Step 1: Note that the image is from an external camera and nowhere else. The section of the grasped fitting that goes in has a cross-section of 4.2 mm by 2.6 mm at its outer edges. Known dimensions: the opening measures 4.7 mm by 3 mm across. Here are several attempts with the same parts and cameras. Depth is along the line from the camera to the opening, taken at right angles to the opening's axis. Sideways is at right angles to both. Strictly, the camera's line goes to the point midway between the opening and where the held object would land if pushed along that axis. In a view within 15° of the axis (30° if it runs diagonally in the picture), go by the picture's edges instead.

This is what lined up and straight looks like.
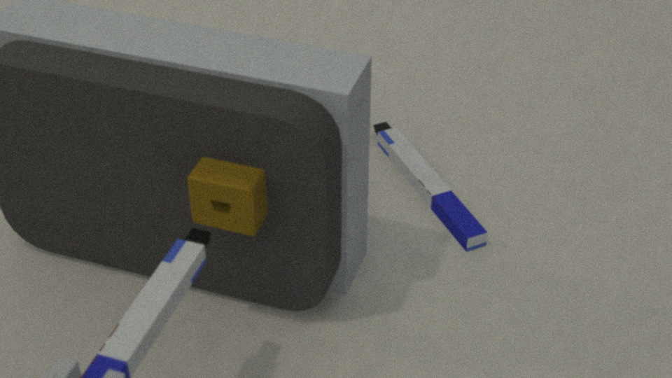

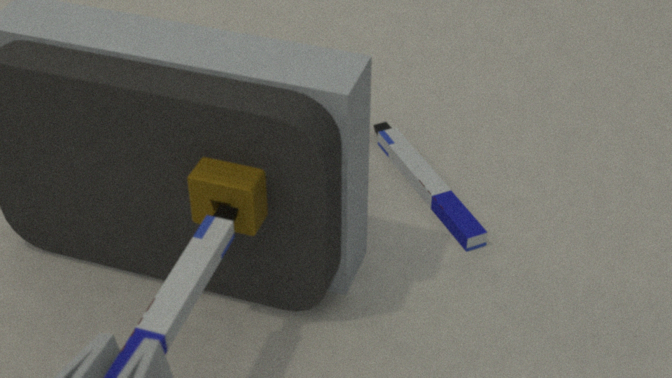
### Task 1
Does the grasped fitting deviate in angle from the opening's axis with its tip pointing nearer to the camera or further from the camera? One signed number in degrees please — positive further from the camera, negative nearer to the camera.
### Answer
-1
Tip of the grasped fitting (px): (230, 210)
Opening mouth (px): (220, 207)
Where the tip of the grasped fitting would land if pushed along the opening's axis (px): (230, 209)

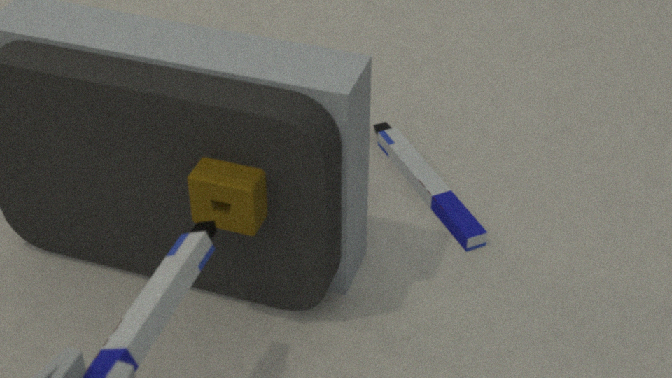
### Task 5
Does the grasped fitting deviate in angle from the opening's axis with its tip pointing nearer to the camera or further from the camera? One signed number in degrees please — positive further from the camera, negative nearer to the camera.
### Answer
0
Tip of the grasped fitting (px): (209, 225)
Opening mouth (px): (220, 207)
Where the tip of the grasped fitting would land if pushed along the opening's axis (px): (227, 198)

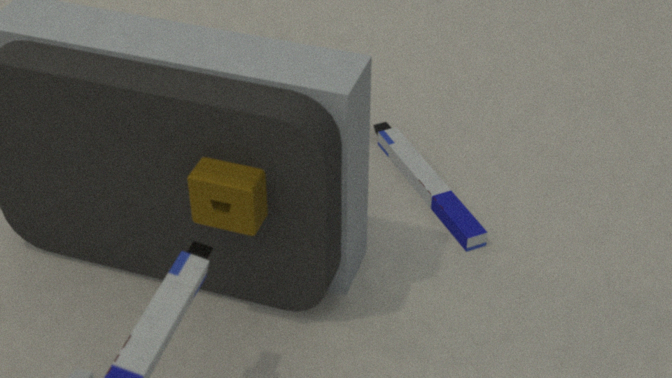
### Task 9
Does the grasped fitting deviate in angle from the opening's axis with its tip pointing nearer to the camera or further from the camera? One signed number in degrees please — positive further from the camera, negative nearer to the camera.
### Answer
5
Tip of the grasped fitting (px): (203, 248)
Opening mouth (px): (220, 207)
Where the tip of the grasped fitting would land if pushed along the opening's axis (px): (226, 213)

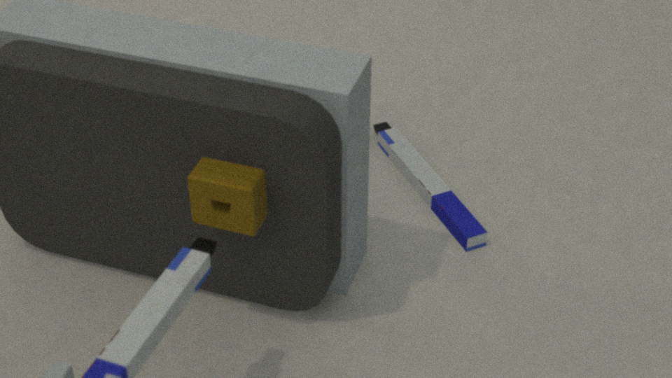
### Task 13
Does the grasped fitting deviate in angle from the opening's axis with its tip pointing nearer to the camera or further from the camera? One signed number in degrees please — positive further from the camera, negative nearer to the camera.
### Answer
1
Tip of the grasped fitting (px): (208, 243)
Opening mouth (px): (220, 207)
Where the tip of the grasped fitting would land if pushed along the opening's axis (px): (229, 212)

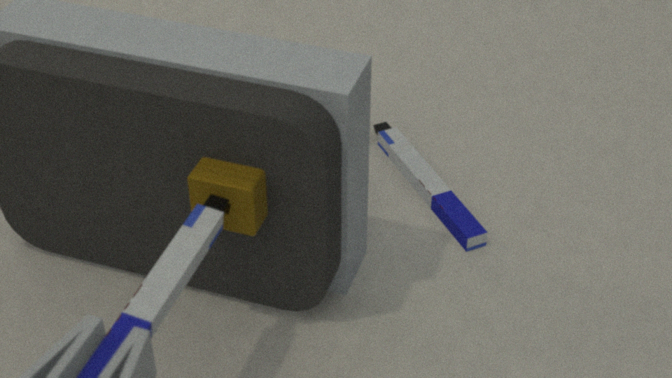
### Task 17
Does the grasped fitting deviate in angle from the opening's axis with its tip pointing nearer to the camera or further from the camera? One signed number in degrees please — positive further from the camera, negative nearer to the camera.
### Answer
-1
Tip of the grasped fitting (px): (220, 200)
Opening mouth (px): (220, 207)
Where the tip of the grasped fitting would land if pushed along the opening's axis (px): (220, 200)

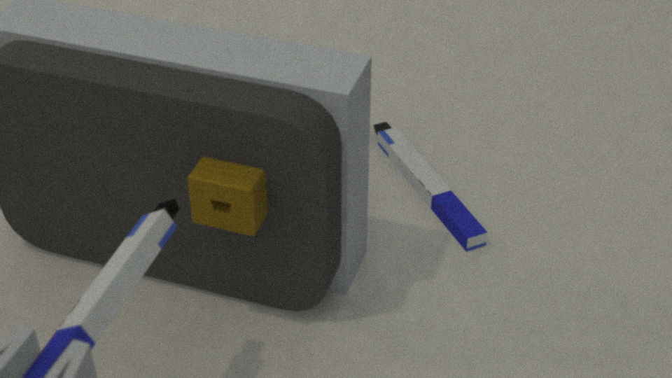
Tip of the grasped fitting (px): (171, 205)
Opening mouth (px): (220, 207)
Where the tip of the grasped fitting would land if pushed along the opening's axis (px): (194, 173)

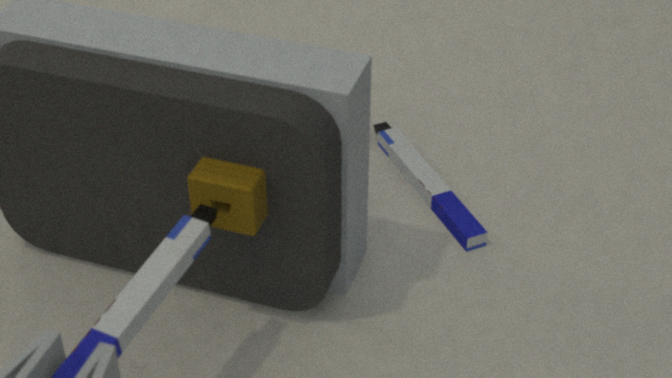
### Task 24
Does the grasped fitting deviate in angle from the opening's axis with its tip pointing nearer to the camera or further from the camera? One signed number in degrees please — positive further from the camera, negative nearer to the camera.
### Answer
-8
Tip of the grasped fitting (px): (210, 210)
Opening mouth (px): (220, 207)
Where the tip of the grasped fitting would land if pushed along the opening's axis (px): (214, 204)
